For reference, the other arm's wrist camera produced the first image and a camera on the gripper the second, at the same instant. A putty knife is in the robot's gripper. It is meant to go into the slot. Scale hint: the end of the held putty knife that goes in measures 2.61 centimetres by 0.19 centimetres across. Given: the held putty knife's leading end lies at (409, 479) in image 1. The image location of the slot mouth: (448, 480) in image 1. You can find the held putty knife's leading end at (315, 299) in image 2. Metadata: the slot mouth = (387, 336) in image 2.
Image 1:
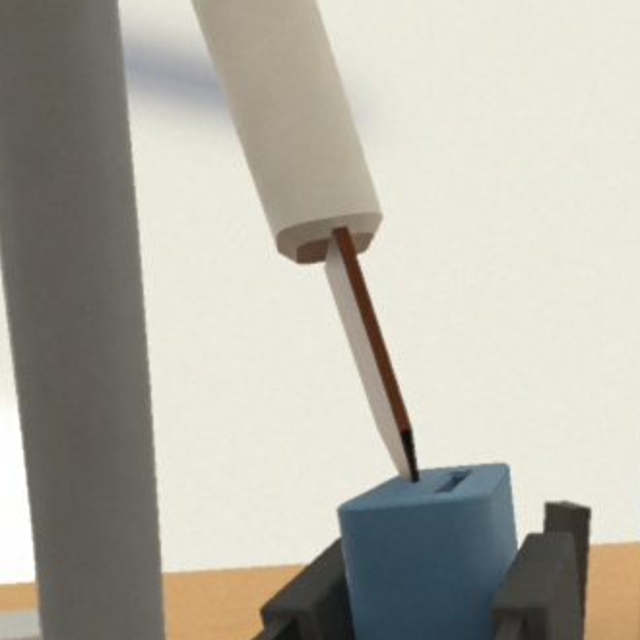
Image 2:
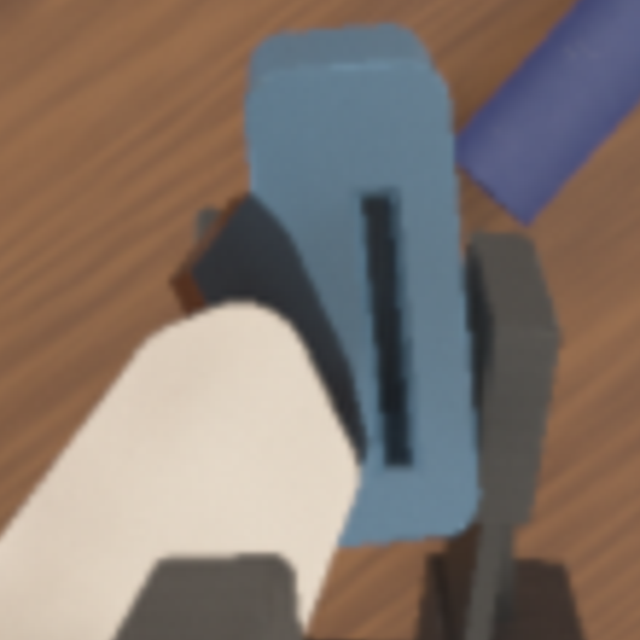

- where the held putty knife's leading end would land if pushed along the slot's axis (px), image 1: (409, 481)
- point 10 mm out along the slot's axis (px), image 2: (393, 363)
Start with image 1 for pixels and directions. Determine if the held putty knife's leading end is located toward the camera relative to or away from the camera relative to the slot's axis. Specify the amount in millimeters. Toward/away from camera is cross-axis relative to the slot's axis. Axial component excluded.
away, 5.4 mm
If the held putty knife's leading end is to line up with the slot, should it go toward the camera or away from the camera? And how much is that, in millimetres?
toward, 5.4 mm
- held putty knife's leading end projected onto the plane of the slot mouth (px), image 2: (315, 298)
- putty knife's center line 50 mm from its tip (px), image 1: (296, 134)
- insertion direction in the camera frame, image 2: [-0.08, -0.32, 0.94]
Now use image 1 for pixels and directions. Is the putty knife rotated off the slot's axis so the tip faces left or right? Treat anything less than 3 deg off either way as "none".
right
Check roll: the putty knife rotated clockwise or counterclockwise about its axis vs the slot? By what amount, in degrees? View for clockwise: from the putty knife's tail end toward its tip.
counterclockwise, 19 deg
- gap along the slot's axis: 0.3 mm
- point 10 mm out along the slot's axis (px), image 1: (440, 413)
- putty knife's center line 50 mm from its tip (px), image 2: (212, 491)
